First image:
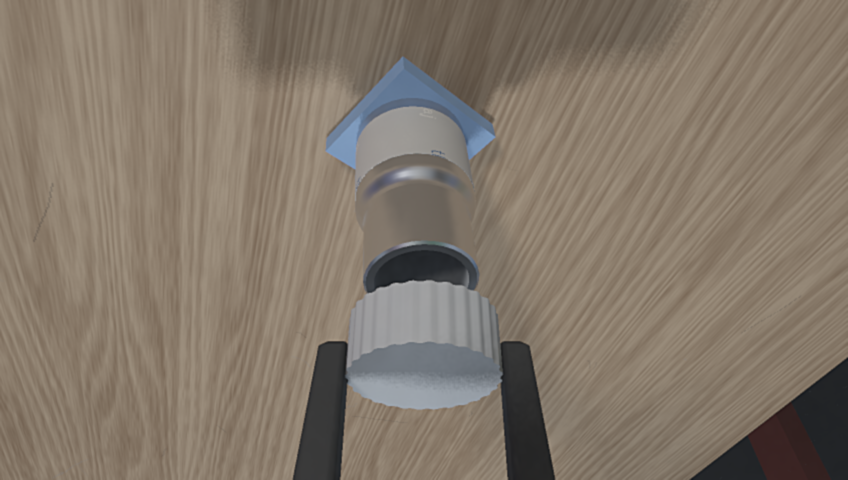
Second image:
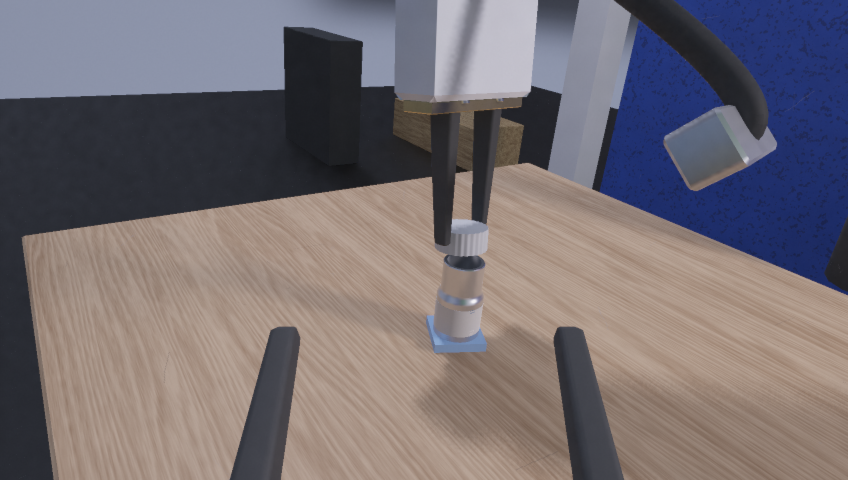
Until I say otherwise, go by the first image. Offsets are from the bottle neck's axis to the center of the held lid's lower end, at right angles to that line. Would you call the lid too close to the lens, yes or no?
No
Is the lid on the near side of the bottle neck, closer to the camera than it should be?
No
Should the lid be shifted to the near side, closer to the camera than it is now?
Yes
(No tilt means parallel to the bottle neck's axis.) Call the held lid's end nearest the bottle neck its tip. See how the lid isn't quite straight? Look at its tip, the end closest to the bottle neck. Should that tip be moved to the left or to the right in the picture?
Left
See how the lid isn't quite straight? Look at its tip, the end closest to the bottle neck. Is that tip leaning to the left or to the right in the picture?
Right
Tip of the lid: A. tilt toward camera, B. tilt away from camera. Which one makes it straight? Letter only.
B
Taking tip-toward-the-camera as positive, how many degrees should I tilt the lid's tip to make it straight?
-7 degrees
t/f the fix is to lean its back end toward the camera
true
